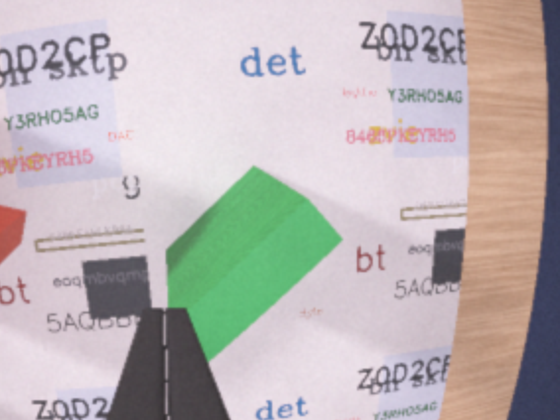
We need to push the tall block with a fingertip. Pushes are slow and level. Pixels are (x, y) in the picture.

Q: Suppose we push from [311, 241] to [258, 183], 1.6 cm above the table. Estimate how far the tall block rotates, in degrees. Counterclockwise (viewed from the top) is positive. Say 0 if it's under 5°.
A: 17
